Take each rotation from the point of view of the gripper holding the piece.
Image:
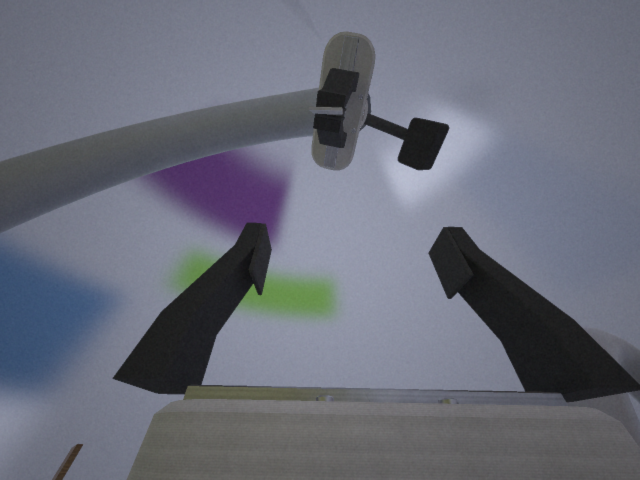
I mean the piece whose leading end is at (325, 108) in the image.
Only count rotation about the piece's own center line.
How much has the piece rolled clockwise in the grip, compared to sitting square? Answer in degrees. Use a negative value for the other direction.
7.9
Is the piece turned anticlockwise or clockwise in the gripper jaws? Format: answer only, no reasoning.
clockwise
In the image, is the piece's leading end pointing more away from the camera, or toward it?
toward
